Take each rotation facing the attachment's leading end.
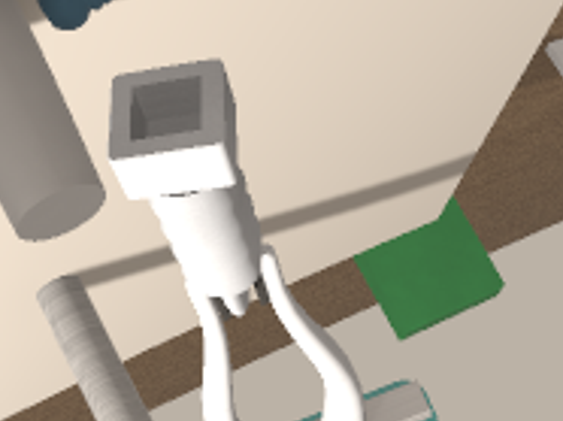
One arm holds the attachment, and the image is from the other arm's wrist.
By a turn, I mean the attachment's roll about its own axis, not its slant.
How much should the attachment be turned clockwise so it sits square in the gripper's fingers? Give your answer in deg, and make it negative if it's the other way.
-18

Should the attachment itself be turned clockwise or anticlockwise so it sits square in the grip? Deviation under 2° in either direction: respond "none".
Anticlockwise
